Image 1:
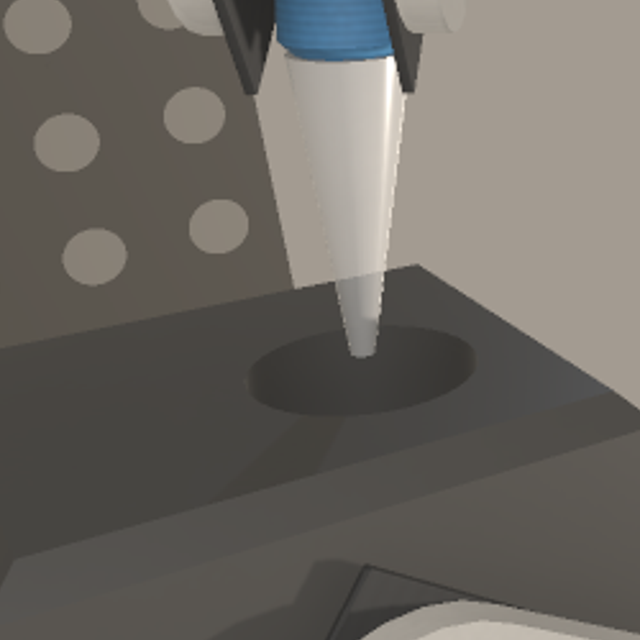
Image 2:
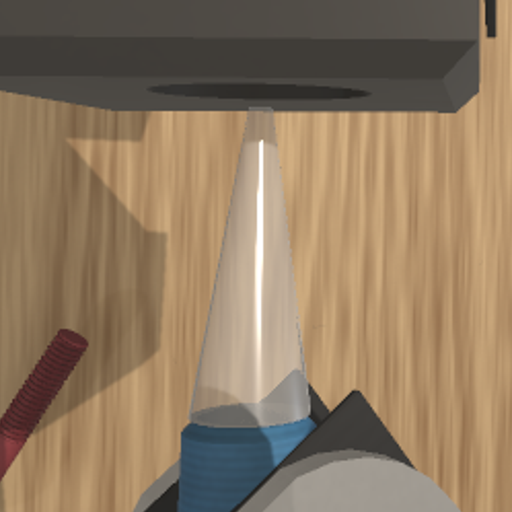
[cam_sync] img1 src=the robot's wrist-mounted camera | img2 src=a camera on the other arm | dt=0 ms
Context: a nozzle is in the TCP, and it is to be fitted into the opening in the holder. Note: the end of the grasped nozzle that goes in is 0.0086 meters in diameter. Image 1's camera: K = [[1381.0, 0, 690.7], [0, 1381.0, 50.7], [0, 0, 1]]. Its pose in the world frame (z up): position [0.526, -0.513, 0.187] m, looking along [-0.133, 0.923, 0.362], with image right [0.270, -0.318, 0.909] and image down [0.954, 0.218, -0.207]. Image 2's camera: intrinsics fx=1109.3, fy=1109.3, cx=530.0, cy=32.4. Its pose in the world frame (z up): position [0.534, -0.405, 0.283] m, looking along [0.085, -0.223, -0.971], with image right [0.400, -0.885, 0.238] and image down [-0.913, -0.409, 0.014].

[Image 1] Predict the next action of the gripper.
It's lined up and straight, so slide it straight in.
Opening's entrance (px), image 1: (363, 367)
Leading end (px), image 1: (362, 352)
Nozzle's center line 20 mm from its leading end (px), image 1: (349, 82)
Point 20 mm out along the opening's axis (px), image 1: (350, 98)
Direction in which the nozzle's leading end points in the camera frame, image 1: [0.00, 0.98, 0.17]
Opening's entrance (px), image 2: (261, 92)
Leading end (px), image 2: (260, 107)
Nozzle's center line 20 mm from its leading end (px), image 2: (251, 382)
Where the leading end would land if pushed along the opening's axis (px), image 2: (261, 92)
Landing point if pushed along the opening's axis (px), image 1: (363, 367)
